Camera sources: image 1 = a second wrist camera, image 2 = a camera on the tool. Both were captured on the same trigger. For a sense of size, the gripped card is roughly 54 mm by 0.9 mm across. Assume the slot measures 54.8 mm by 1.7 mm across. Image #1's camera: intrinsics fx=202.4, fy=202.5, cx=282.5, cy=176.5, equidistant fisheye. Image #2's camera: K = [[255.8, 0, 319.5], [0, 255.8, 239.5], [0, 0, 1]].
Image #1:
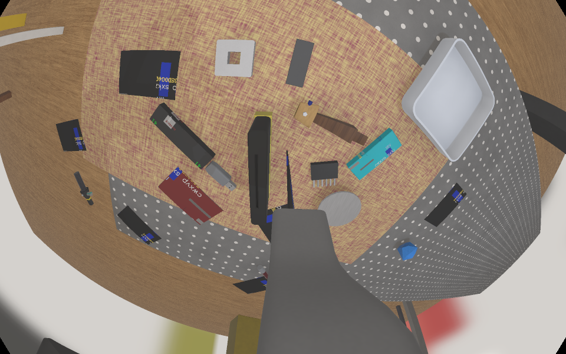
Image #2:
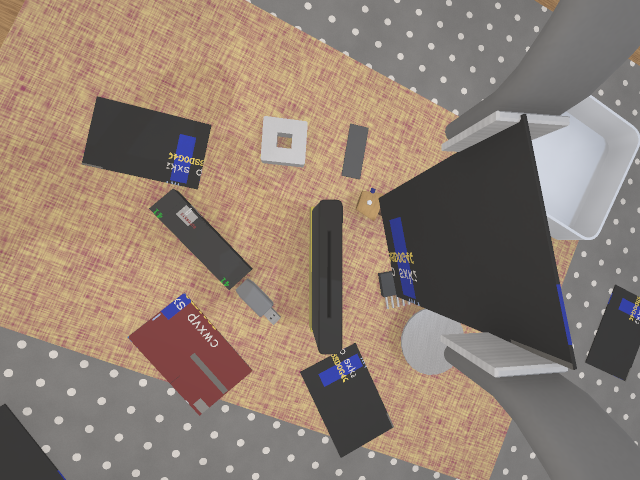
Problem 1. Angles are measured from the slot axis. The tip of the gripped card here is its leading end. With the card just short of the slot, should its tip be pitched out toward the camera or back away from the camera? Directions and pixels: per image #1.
Out toward the camera
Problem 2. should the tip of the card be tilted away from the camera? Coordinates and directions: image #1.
no
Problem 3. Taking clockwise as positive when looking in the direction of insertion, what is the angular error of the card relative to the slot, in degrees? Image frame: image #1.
-10°
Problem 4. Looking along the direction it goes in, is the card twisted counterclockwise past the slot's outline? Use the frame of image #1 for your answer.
Yes.
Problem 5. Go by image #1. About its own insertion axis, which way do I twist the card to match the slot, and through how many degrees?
Clockwise, through 10 degrees.
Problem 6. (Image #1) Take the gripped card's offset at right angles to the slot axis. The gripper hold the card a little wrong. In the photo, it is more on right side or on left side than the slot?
Right side
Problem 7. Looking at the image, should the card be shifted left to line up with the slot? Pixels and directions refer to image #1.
Yes
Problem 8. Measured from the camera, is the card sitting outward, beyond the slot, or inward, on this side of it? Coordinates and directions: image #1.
Inward
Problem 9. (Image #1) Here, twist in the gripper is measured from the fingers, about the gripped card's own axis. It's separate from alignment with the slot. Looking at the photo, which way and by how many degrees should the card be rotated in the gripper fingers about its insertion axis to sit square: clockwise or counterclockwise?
clockwise, 10°
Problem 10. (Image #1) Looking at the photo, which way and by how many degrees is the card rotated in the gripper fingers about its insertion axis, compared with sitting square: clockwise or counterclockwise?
counterclockwise, 10°
